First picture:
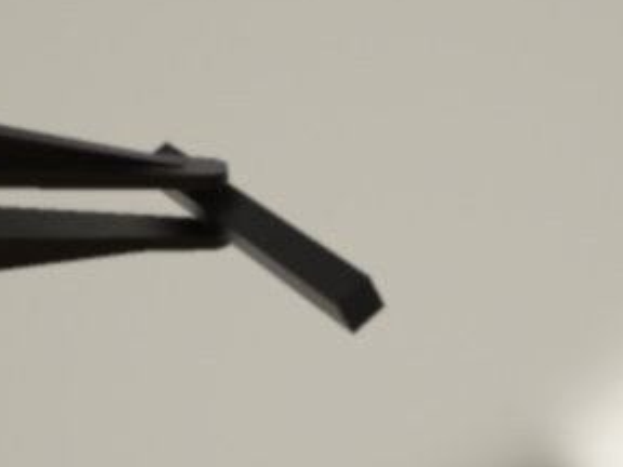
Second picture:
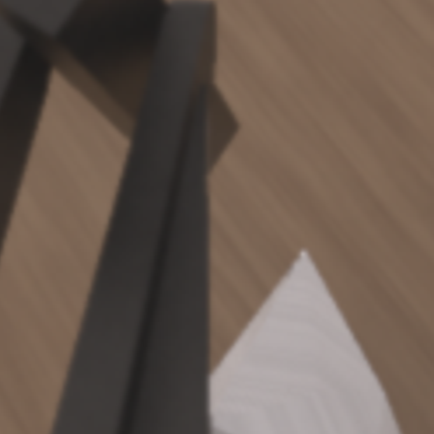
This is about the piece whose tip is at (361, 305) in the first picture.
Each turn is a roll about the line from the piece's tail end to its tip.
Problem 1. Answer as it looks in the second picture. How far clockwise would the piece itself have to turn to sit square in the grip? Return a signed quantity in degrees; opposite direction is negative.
-29

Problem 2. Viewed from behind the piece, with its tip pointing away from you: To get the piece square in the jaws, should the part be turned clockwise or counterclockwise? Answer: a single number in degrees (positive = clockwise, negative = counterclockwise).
-29

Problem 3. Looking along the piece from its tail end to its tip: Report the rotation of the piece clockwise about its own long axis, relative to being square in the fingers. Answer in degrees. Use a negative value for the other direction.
29

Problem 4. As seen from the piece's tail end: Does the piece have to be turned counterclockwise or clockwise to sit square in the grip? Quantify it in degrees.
Counterclockwise, 29°
